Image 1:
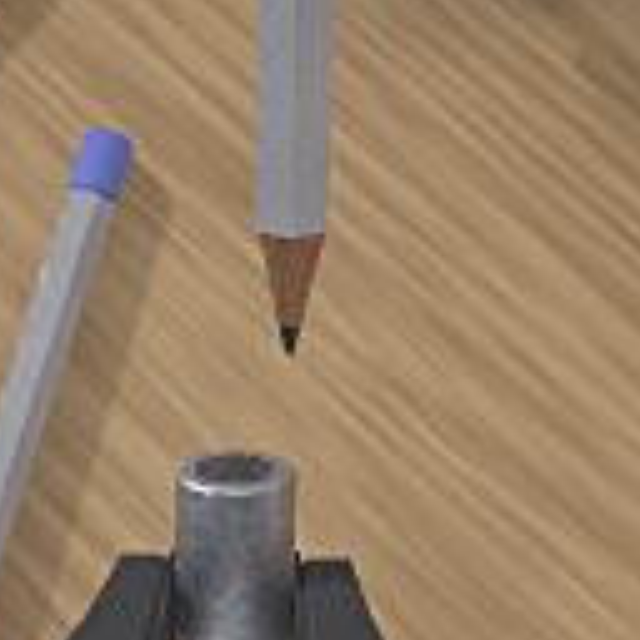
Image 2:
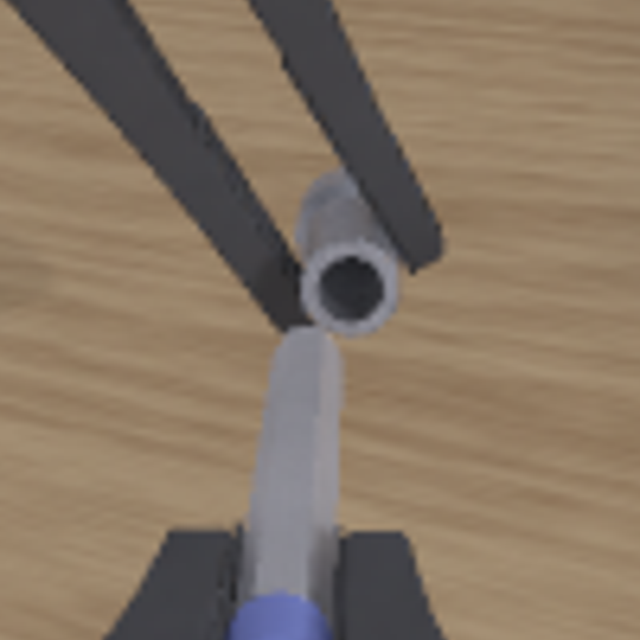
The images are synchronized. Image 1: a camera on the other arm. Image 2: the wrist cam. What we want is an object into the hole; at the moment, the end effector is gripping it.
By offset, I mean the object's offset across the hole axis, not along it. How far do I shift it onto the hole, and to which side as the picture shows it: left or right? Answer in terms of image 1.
5.0 mm to the left
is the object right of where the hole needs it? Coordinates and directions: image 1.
yes
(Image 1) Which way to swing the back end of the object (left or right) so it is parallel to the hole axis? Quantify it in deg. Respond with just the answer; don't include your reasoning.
0°
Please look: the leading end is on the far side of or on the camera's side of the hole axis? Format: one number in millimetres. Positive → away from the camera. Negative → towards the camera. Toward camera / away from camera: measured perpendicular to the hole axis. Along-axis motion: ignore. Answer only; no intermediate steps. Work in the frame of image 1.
-0.5
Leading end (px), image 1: (289, 354)
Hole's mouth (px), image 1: (235, 468)
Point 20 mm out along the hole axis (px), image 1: (236, 268)
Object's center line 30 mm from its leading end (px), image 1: (295, 33)
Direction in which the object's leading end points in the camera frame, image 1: [-0.01, 0.96, 0.30]
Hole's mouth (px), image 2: (350, 289)
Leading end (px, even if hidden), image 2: (309, 330)
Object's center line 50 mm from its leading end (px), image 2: (297, 459)
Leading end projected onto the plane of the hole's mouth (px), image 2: (312, 307)
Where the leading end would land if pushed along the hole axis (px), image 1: (287, 471)
